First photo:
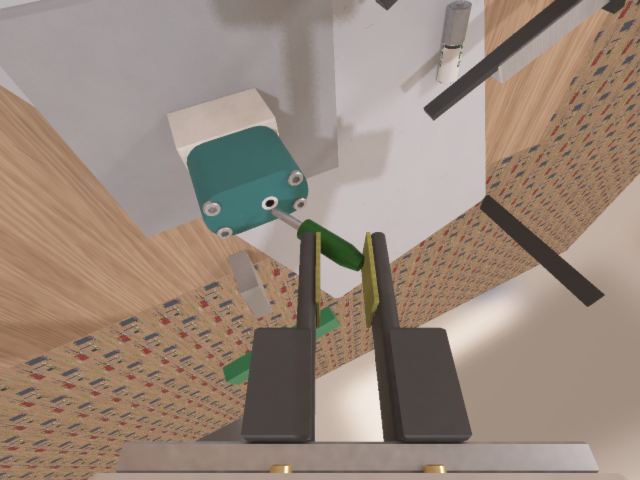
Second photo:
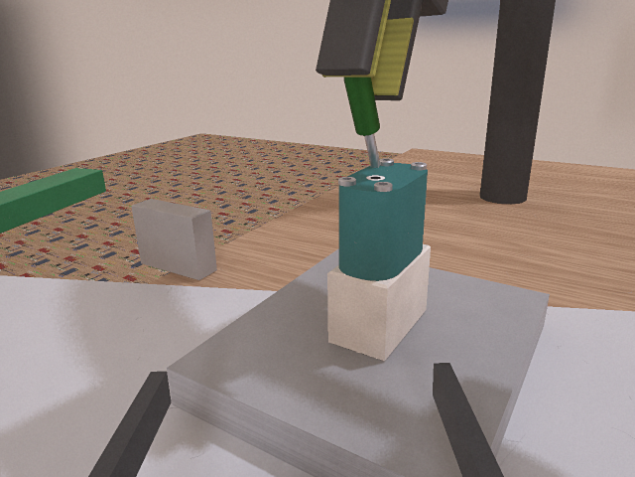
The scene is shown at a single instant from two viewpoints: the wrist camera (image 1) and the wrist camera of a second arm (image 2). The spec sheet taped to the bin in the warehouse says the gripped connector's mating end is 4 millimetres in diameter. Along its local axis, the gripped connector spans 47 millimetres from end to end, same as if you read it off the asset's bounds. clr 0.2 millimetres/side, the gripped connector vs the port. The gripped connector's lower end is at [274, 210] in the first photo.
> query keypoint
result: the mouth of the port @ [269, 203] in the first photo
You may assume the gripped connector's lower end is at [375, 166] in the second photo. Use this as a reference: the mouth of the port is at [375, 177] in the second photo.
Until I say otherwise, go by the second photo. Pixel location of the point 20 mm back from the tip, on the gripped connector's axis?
[366, 124]

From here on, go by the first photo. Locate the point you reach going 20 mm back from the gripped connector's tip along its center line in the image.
[308, 231]

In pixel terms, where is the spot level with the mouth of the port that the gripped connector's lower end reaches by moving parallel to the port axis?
[270, 203]

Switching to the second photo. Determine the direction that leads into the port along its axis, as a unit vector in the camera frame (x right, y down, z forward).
[0.02, 0.93, 0.38]

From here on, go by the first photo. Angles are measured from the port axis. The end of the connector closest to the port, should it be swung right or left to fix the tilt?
It should be swung right.

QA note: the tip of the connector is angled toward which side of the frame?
Left

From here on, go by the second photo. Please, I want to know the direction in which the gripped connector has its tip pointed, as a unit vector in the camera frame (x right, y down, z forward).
[0.25, 0.69, 0.68]

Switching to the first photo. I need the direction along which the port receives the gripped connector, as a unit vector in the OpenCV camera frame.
[-0.41, -0.71, 0.57]

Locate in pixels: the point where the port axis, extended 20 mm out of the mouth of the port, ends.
[285, 234]

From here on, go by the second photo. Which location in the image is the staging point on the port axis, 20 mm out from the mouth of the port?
[376, 128]

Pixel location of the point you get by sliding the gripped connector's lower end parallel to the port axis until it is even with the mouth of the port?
[375, 178]

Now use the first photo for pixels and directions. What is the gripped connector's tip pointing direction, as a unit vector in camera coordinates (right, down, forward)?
[-0.77, -0.48, 0.43]
